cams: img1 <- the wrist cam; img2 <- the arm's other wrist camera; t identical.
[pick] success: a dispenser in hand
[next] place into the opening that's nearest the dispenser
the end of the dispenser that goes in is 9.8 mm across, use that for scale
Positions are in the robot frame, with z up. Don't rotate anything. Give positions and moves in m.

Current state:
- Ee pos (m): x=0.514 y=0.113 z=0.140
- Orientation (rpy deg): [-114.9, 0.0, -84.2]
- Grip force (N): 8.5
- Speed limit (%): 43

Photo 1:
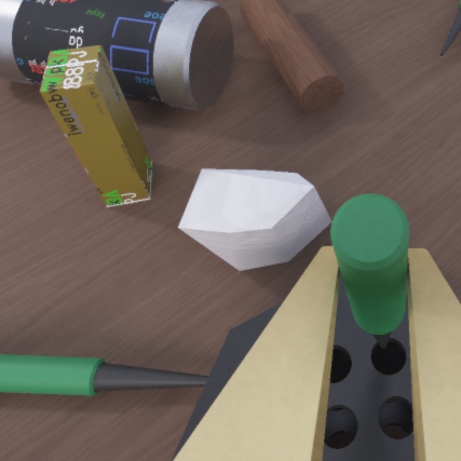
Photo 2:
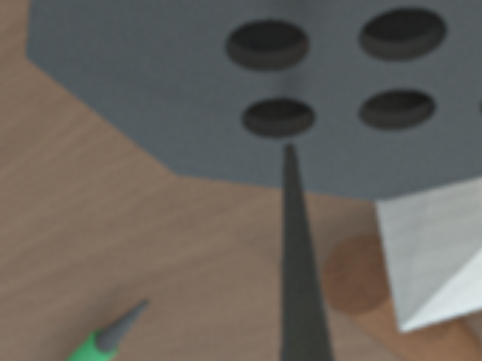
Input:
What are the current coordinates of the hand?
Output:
x=0.514 y=0.113 z=0.140
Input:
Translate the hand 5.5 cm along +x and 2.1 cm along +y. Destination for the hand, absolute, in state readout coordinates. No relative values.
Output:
x=0.569 y=0.134 z=0.140
